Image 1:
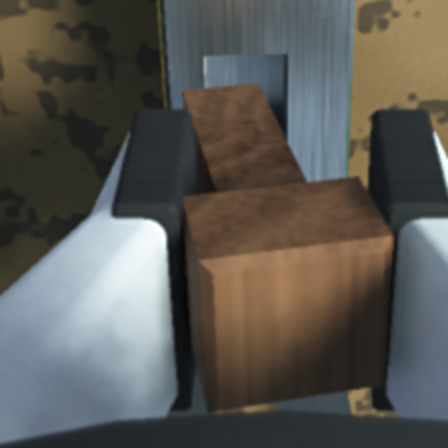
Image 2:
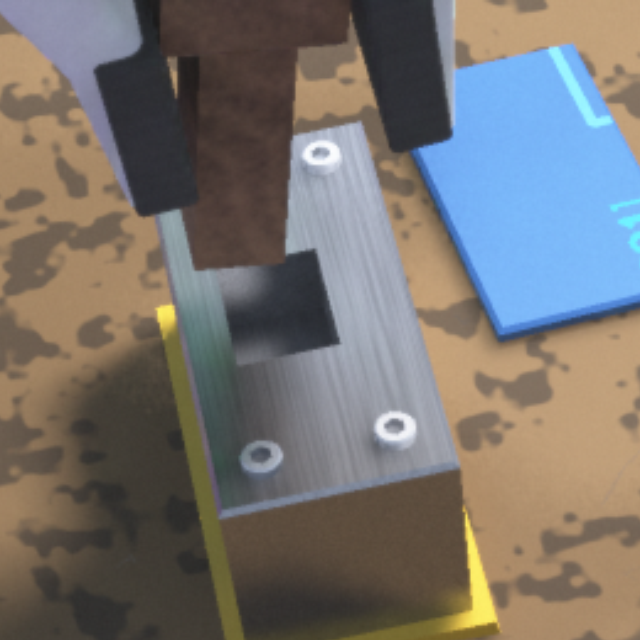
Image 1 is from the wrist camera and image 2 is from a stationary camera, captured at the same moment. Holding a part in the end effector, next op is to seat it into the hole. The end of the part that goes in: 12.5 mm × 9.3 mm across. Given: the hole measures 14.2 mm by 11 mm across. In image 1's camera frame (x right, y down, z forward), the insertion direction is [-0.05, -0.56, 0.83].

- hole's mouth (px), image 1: (247, 103)
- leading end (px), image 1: (222, 132)
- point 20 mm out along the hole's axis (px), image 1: (251, 181)
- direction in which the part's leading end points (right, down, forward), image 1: [-0.22, -0.52, 0.83]
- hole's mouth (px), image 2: (277, 306)
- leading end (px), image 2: (229, 225)
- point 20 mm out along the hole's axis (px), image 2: (254, 168)
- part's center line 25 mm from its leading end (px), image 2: (237, 26)
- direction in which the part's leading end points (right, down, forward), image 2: [-0.05, 0.61, 0.79]
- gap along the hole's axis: 11.2 mm
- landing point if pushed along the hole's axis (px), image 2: (243, 300)
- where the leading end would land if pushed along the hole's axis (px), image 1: (221, 92)
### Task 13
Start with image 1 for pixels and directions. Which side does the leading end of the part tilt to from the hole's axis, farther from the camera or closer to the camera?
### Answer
farther
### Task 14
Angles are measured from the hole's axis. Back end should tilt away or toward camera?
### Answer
away
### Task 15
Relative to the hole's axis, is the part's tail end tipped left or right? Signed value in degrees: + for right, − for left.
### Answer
10
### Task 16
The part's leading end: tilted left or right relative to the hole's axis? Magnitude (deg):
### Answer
left, 10°
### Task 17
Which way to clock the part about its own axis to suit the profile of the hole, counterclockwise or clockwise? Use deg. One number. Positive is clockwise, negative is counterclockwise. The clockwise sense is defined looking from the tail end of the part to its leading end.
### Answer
0
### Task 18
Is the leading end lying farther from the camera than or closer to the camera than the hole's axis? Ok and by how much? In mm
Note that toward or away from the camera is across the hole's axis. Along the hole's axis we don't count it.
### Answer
closer, 1.8 mm
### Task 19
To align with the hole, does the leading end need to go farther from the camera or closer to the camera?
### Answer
farther
